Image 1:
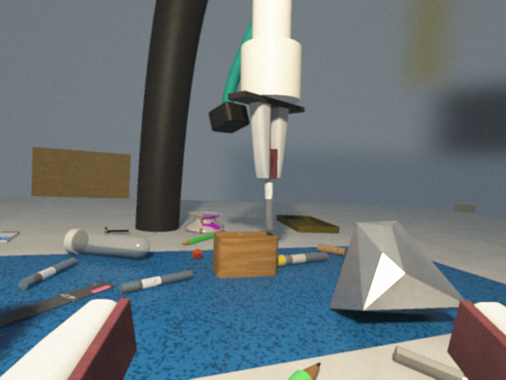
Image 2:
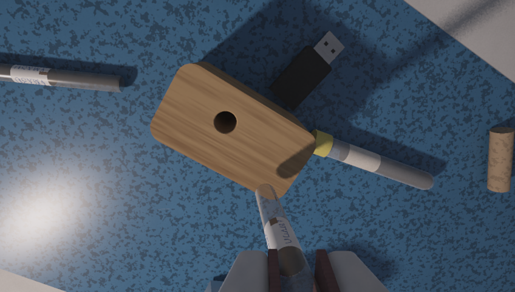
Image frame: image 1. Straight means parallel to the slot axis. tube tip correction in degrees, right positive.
-5
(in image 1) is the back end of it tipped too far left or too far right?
left
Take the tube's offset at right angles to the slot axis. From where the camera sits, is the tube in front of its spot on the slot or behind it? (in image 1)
in front
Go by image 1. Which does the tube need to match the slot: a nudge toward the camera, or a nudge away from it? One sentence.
It needs a nudge away from the camera.
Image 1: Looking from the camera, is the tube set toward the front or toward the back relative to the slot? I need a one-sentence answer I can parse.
It is set toward the front.
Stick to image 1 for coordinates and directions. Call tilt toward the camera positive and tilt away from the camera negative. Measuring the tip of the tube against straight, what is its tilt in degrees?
+6°
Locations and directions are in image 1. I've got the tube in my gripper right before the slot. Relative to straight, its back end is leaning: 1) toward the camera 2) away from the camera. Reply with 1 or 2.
2
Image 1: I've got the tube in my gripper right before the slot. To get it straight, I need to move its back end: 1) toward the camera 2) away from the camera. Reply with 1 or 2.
1
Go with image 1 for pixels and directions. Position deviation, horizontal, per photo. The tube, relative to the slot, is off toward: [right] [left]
Right
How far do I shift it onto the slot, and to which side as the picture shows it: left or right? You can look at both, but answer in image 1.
32 mm to the left
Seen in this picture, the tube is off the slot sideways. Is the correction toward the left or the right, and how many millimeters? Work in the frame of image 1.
Toward the left, 32 mm
